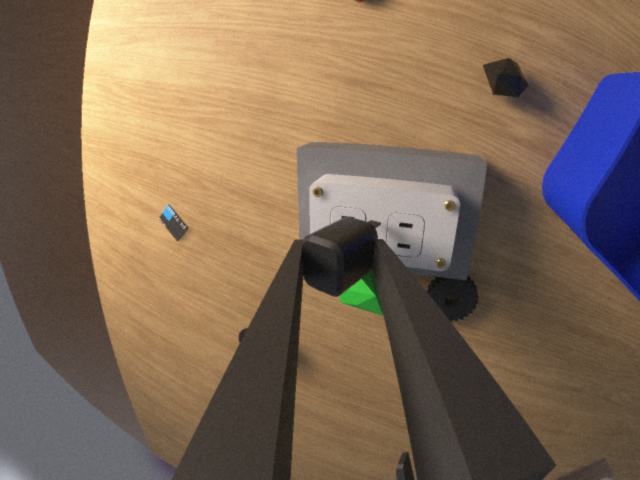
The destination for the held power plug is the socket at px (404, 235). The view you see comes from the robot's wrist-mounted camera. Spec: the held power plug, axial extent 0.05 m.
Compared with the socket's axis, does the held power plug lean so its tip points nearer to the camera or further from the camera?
Nearer
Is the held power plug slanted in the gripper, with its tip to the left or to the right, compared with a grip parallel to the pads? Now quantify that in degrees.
Right, 39°
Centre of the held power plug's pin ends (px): [375, 232]
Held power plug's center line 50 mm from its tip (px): [319, 268]
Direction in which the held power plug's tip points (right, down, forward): [0.63, -0.33, 0.70]
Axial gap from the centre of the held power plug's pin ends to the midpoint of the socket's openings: 4.0 mm
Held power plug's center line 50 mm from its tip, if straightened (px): [356, 277]
